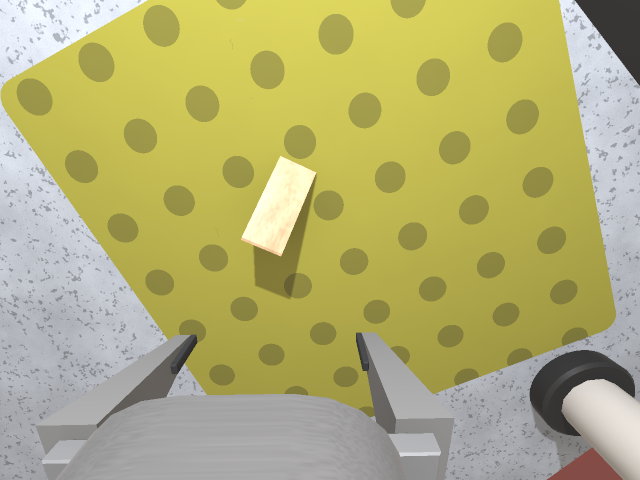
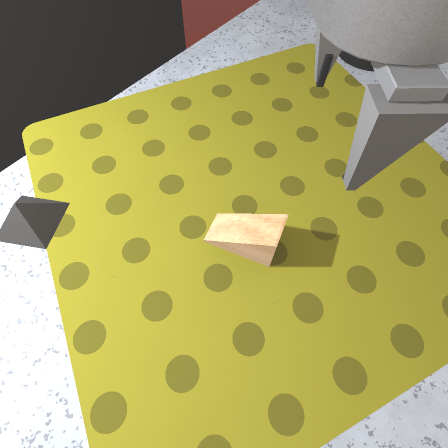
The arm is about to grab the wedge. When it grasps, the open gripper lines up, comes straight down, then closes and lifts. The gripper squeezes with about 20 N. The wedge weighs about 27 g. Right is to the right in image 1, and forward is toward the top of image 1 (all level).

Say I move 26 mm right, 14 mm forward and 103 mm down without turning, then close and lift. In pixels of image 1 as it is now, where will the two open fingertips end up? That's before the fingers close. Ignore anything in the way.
[280, 242] and [371, 242]

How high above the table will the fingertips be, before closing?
22 mm

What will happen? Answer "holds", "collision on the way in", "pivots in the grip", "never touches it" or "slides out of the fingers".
collision on the way in
